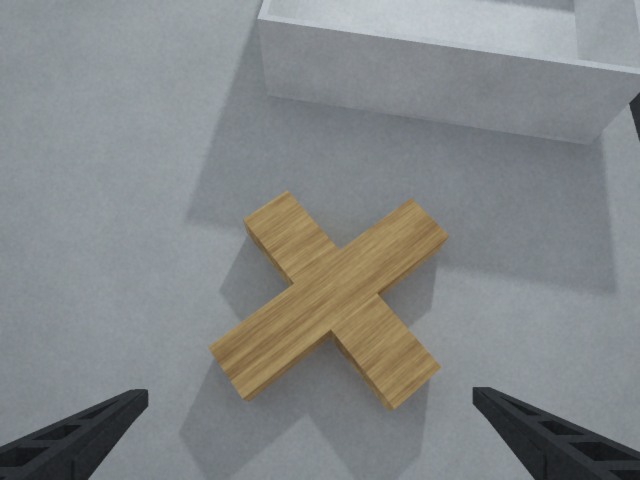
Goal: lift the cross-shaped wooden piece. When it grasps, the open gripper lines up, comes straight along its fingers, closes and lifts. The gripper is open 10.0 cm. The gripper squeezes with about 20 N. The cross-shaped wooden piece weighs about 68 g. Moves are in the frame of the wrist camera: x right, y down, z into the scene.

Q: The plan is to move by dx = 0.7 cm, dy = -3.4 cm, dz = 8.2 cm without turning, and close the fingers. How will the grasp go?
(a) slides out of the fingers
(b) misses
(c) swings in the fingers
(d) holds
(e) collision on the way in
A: d

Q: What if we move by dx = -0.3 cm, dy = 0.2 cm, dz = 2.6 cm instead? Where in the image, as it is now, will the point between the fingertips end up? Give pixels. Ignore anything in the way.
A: (305, 376)

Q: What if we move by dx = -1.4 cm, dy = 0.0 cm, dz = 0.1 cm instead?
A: (267, 393)

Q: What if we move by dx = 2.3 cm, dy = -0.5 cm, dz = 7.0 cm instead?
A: (363, 332)

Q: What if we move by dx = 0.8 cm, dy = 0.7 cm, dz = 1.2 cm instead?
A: (335, 403)

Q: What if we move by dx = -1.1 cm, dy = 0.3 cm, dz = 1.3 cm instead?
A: (279, 391)

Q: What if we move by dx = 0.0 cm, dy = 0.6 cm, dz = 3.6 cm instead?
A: (313, 378)

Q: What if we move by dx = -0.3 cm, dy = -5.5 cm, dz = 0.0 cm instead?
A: (303, 217)

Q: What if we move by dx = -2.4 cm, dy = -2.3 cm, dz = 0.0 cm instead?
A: (234, 322)
